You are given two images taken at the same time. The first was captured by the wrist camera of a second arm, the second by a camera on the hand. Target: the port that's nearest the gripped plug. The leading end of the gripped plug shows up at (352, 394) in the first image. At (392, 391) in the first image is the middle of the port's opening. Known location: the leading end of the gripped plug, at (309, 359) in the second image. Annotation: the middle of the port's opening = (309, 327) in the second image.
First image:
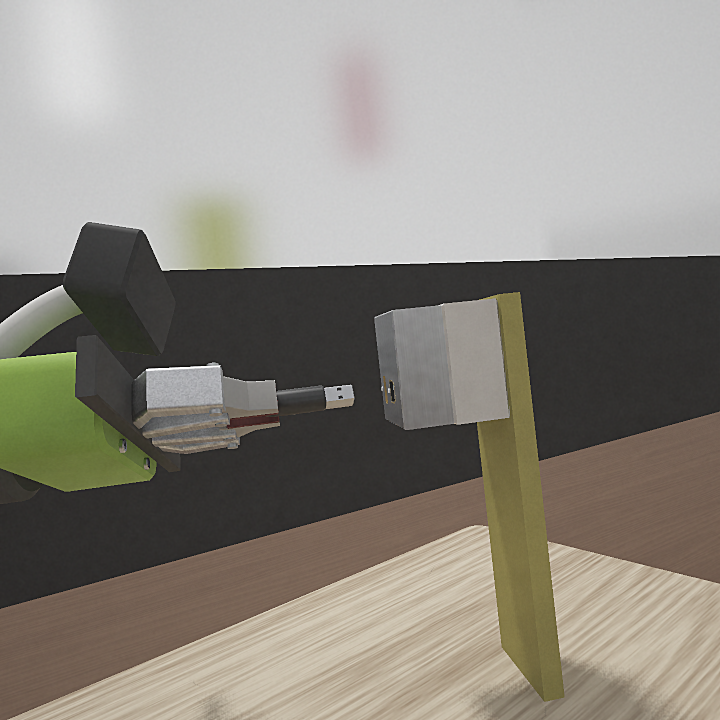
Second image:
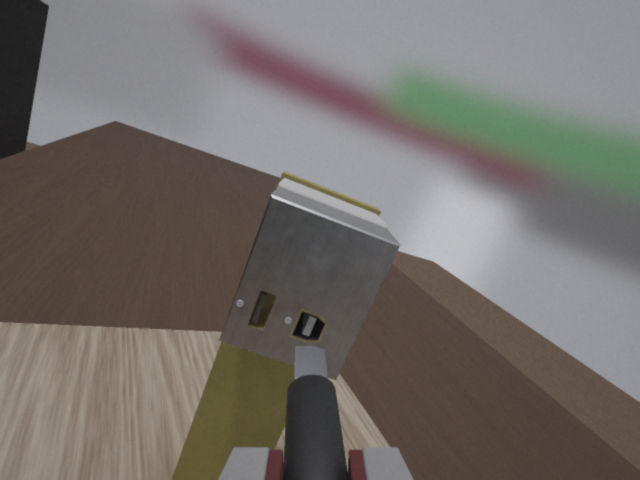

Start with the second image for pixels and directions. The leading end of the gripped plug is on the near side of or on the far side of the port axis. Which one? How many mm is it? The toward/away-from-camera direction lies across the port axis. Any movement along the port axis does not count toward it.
near side, 1.0 mm

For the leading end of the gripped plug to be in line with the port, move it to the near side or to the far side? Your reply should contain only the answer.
far side

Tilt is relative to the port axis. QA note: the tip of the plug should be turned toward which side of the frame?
Right

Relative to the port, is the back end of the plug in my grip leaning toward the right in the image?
Yes

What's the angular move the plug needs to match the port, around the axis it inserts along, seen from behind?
21 degrees clockwise

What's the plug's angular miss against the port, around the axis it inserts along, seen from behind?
21 degrees counterclockwise

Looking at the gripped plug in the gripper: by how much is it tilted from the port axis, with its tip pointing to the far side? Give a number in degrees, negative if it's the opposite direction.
-1

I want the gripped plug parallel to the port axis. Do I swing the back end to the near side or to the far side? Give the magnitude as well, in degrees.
near side, 1°

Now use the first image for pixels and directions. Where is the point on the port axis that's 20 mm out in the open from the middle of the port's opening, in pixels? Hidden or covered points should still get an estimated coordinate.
(346, 397)

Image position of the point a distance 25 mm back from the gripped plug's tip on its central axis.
(292, 401)

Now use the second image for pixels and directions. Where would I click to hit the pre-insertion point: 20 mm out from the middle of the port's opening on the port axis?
(307, 369)

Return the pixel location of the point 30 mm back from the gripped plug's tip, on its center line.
(315, 468)

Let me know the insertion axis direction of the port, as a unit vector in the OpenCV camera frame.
[0.00, -0.26, 0.97]

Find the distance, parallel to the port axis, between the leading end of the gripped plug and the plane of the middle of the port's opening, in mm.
17.3 mm

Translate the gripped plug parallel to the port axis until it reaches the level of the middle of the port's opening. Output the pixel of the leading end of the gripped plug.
(310, 324)

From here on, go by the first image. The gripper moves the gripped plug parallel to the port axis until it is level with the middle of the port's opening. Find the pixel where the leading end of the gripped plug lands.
(392, 389)

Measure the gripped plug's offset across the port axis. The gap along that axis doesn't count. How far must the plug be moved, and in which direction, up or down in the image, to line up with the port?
1.1 mm down
